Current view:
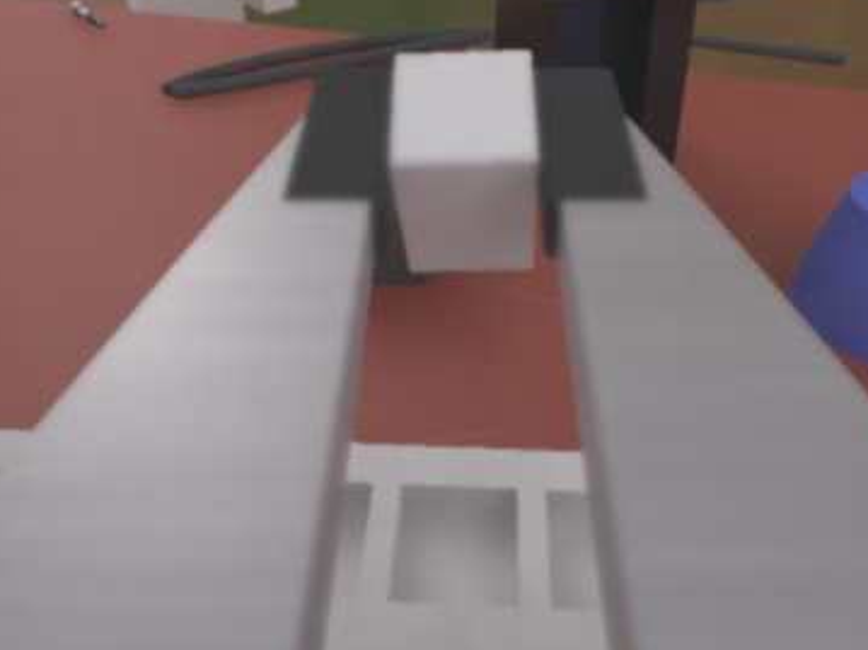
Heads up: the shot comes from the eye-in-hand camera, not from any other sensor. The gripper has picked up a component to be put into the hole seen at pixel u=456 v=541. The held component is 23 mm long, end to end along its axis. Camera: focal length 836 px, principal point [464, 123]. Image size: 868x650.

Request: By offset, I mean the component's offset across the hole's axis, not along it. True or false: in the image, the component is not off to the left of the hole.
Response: True

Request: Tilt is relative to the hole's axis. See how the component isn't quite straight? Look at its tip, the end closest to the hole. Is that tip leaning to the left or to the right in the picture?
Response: Right

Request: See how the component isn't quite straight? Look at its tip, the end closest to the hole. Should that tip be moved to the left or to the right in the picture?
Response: Left

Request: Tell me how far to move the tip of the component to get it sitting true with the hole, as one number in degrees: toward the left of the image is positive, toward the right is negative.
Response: 3°

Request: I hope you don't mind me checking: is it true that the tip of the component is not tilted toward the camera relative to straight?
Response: Yes

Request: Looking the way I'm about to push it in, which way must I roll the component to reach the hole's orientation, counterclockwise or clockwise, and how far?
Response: Clockwise, 2°.

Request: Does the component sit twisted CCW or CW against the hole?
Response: It sits twisted 2° CCW.

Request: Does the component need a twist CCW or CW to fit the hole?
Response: It needs a 2° twist CW.

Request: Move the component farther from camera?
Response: No

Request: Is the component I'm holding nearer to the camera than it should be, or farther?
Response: It's farther than it should be.
